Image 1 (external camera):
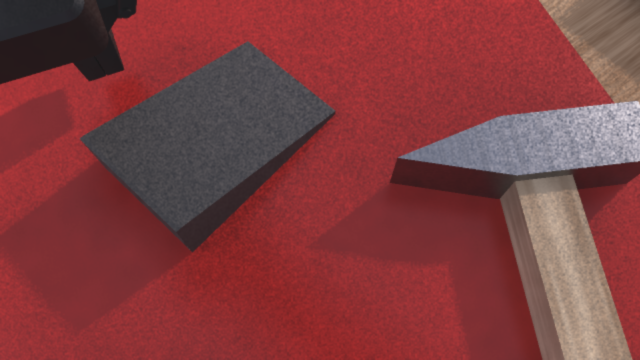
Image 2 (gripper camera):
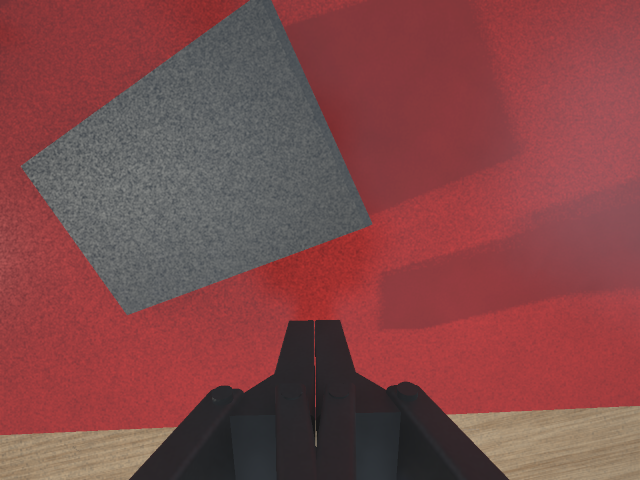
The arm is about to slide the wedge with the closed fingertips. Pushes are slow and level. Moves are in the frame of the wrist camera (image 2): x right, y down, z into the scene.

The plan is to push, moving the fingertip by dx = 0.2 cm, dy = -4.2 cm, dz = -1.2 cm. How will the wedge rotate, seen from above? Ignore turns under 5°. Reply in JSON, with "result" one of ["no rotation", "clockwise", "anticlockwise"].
{"result": "anticlockwise"}

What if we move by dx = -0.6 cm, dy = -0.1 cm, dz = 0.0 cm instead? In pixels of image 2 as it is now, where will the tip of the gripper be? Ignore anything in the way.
(296, 349)

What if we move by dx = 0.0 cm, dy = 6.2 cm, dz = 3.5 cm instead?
(316, 471)
